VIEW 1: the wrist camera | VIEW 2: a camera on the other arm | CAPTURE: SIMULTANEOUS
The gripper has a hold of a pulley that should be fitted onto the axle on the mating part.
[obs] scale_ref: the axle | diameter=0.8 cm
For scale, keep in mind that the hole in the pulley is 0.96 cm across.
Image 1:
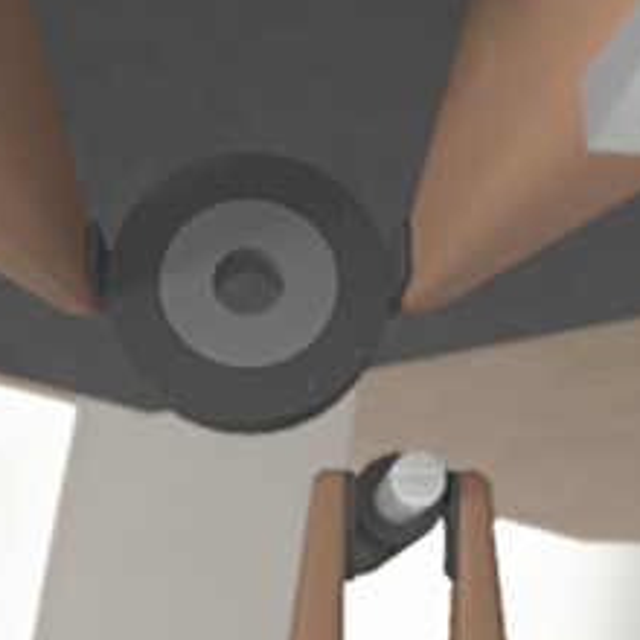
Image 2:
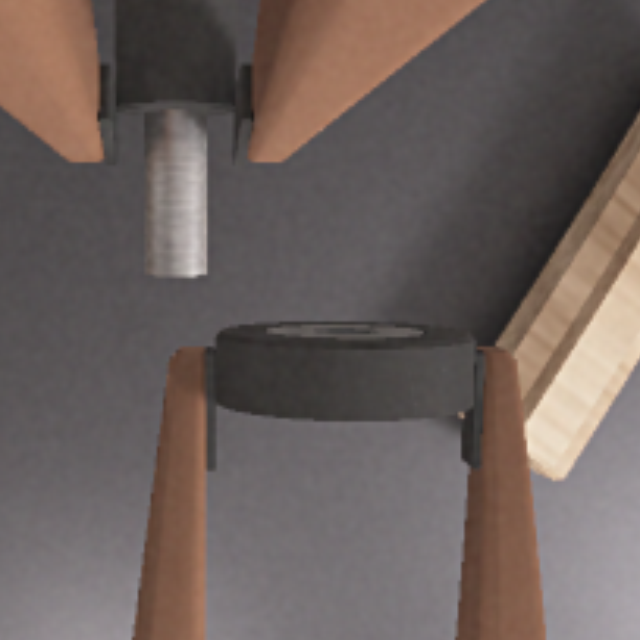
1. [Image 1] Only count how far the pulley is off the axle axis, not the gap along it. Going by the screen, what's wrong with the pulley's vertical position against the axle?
It's high
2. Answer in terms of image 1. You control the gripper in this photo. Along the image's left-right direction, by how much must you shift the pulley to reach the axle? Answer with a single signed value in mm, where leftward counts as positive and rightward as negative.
-24.6 mm
